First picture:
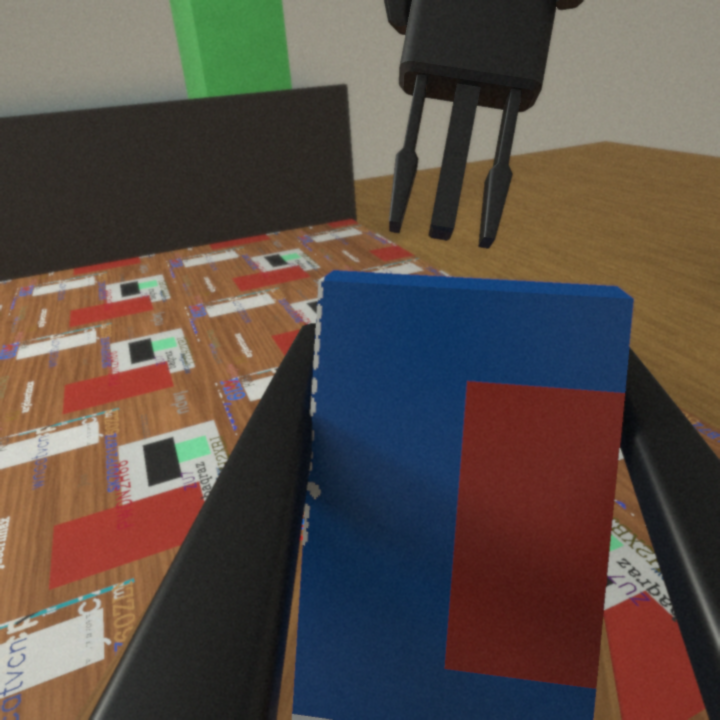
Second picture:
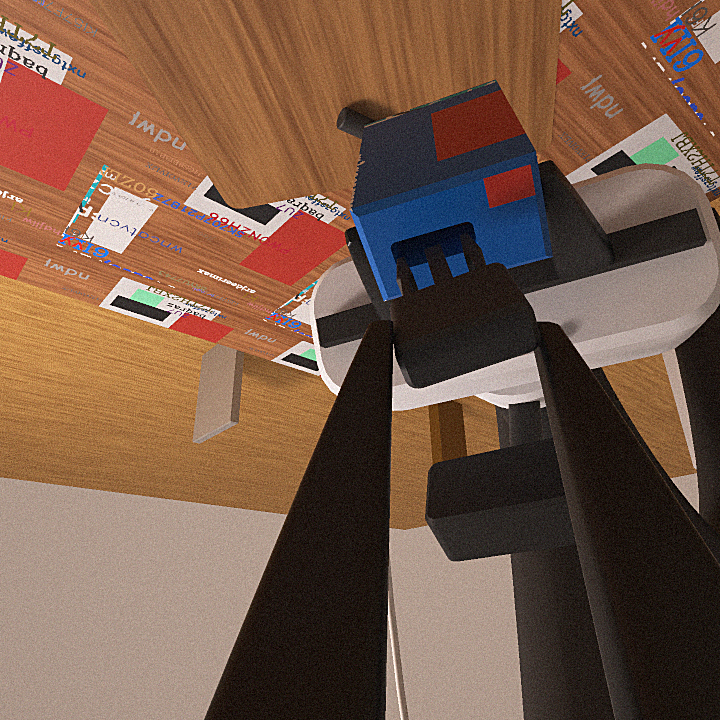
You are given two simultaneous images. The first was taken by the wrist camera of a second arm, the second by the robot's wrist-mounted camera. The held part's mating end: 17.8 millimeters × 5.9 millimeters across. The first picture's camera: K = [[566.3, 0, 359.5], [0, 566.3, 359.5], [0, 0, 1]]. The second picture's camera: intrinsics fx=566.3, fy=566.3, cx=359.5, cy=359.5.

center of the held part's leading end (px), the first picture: (440, 235)
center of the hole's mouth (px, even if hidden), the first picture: (434, 281)
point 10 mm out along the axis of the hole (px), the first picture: (439, 215)
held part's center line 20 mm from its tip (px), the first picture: (463, 110)
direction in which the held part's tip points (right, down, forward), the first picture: [-0.19, 0.98, -0.05]
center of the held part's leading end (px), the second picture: (435, 258)
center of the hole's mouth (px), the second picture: (433, 246)
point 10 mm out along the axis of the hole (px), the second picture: (435, 267)
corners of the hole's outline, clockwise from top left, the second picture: (388, 244), (471, 220), (478, 248), (398, 270)
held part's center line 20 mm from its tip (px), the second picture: (448, 294)
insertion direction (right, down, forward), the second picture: [0.06, -0.62, 0.78]
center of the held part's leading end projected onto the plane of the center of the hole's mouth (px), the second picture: (434, 243)
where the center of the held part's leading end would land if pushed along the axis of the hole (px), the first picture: (436, 282)
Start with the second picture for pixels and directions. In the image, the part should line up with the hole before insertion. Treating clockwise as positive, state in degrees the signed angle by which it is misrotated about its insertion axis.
-3°
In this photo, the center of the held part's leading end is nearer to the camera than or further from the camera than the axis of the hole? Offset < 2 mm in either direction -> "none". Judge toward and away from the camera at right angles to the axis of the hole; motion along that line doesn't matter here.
none
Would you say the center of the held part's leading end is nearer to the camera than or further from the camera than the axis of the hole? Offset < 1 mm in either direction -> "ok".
ok
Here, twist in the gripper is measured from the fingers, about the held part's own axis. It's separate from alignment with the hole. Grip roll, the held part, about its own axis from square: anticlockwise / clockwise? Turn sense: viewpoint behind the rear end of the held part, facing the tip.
anticlockwise
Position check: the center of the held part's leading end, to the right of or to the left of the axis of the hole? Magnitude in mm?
0.2 mm right
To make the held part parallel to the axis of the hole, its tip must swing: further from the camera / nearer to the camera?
nearer
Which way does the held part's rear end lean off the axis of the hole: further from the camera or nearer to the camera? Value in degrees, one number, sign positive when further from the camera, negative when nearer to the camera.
-8
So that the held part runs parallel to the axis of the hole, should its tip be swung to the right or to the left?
right
